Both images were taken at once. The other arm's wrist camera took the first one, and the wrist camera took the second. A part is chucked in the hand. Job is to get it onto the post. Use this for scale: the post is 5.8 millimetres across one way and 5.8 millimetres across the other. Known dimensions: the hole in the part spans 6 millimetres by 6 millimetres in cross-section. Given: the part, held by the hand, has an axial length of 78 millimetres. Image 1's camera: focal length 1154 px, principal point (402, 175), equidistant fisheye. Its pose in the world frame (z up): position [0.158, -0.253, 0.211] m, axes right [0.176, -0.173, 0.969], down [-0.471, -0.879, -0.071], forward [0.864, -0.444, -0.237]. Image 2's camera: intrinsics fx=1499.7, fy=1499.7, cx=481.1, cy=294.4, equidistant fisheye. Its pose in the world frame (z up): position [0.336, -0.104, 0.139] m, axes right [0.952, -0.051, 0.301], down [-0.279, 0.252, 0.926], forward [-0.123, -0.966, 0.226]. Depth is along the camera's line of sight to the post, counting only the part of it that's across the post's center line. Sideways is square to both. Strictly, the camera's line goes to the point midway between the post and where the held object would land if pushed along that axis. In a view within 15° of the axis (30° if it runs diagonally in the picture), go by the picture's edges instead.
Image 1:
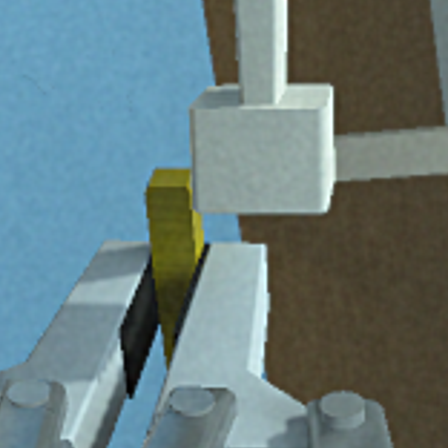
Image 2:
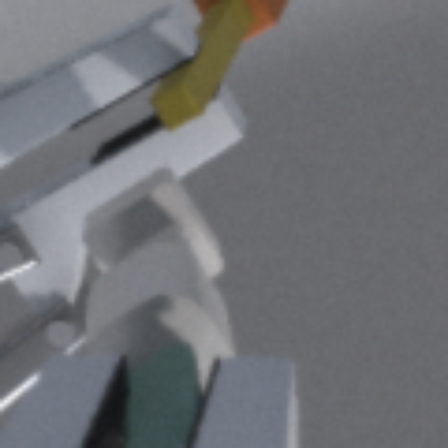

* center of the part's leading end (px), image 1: (266, 196)
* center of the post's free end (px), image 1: (171, 177)
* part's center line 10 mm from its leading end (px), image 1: (264, 109)
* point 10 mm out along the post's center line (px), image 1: (164, 104)
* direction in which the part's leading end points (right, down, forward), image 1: [0.00, 0.97, 0.24]
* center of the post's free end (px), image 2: (174, 108)
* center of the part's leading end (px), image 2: (151, 231)
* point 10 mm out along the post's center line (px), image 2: (161, 130)
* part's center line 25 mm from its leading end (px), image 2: (154, 280)
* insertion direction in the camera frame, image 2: [-0.01, -0.42, 0.91]
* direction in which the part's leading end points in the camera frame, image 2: [-0.23, -0.29, 0.93]
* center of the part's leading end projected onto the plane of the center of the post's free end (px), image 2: (156, 221)
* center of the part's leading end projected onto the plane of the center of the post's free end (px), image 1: (268, 227)
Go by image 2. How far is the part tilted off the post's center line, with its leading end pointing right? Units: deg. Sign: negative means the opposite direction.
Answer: -7
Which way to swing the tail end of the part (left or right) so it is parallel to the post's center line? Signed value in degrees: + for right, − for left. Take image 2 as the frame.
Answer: -7
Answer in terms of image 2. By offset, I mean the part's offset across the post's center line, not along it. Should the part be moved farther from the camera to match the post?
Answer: No
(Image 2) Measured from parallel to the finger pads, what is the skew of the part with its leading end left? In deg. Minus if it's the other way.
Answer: +13
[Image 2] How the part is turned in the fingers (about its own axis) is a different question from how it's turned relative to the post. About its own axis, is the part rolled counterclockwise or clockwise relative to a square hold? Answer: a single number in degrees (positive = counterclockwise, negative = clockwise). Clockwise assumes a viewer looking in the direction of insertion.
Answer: +30
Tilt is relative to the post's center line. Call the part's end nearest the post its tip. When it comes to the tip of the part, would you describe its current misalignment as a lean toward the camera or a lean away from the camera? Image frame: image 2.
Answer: Away
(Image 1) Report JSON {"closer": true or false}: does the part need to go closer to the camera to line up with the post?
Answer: {"closer": false}
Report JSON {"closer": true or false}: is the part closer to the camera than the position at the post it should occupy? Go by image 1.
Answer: {"closer": true}
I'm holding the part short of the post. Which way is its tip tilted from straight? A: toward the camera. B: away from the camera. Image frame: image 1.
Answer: A
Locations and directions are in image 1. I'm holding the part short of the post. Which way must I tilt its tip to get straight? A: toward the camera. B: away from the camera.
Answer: B
